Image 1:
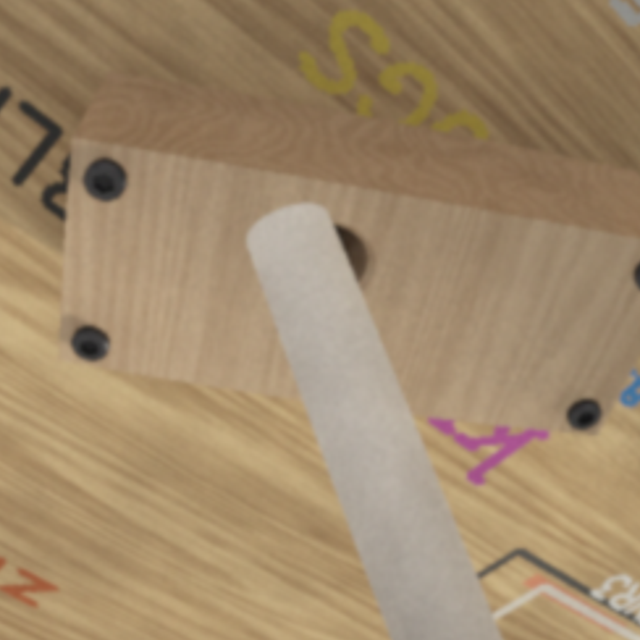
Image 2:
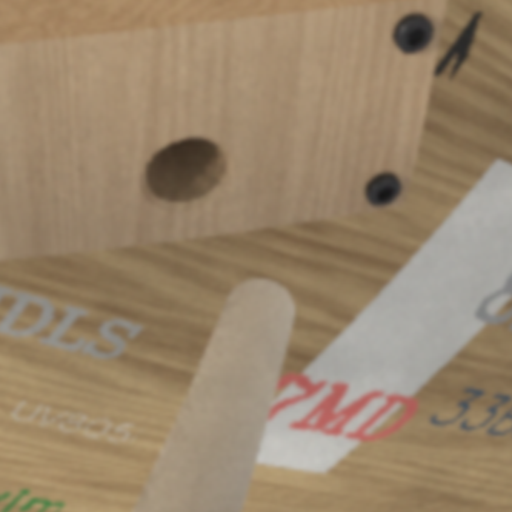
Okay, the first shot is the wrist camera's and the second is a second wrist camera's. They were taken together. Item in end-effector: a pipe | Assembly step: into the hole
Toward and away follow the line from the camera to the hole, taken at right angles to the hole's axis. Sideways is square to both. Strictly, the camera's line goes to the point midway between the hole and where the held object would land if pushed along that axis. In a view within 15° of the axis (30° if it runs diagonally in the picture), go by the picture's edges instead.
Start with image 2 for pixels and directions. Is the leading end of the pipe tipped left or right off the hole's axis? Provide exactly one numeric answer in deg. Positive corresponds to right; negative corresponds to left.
+15
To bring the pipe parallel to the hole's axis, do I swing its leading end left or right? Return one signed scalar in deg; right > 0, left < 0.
-15
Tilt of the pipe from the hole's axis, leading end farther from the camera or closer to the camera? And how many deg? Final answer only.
farther, 31°
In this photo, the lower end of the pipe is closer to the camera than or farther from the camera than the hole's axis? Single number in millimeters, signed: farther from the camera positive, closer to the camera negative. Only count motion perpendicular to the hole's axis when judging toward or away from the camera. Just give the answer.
+16.9
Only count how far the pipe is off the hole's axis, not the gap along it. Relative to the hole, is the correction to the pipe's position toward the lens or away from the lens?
Toward the lens
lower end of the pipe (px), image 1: [287, 229]
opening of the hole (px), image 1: [325, 264]
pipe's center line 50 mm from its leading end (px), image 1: [436, 613]
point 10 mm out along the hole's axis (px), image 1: [327, 303]
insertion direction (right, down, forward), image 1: [0.00, -0.49, 0.87]
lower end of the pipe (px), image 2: [259, 310]
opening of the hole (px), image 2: [188, 175]
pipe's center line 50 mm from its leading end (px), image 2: [194, 495]
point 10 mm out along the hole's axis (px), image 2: [202, 218]
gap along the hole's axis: 17.0 mm
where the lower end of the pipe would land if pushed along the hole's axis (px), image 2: [233, 236]
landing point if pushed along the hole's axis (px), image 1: [288, 168]
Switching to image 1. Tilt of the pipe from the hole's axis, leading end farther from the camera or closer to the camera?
closer
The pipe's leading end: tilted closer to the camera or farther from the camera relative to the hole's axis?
closer
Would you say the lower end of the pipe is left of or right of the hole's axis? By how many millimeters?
left, 5.1 mm
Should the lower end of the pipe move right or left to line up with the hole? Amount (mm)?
right, 5.1 mm
